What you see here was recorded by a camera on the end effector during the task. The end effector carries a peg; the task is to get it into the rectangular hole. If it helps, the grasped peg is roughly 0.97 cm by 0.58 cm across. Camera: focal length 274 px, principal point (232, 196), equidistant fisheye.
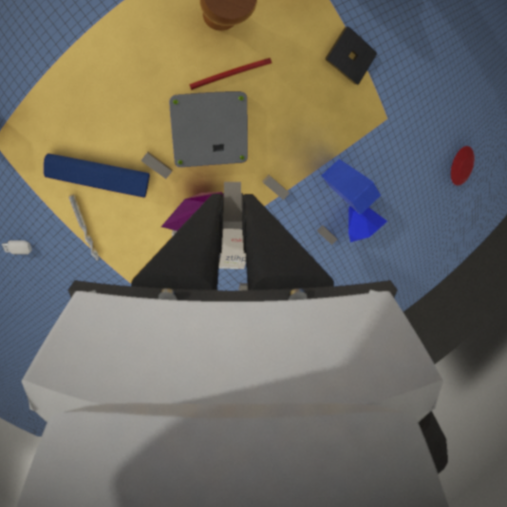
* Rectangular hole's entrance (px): (218, 148)
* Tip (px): (232, 185)
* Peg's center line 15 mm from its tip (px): (232, 204)
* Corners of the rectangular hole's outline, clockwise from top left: (212, 145), (224, 144), (224, 151), (213, 151)
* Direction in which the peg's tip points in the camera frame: [0.00, -0.72, 0.70]
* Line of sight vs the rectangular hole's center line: 16°
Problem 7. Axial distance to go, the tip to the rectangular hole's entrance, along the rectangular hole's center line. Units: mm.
Unclear from this far: about 68 to 93 mm. A closer look would settle it.
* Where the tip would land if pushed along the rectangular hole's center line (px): (218, 148)
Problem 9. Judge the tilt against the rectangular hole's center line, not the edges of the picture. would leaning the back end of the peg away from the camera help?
no
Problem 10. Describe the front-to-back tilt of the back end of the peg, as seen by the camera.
Leaning away from the camera
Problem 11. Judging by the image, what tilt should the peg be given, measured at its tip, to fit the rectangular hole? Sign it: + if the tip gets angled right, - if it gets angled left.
-14°
